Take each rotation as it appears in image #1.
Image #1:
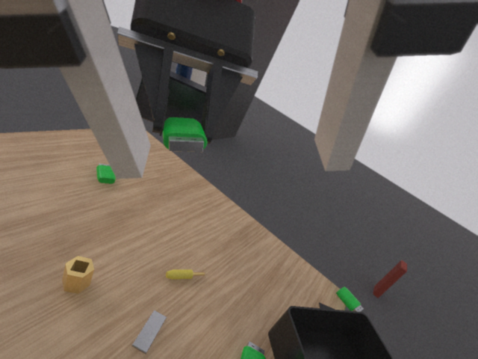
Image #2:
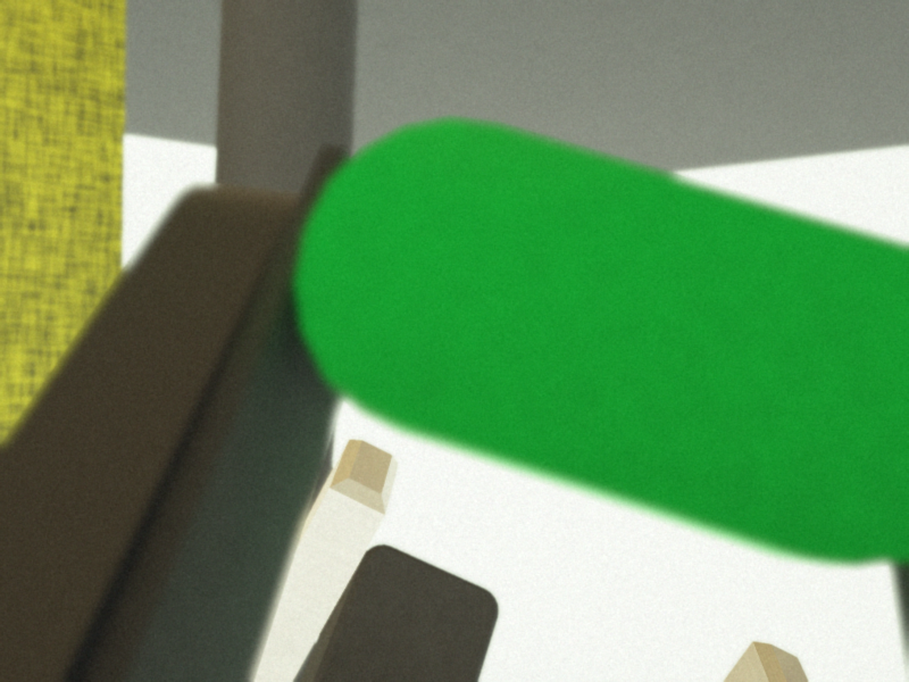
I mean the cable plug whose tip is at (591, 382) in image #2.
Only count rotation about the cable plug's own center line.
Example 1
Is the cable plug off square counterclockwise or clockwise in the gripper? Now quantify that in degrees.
10 deg counterclockwise
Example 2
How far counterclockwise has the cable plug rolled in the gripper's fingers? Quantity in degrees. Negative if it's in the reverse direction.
10
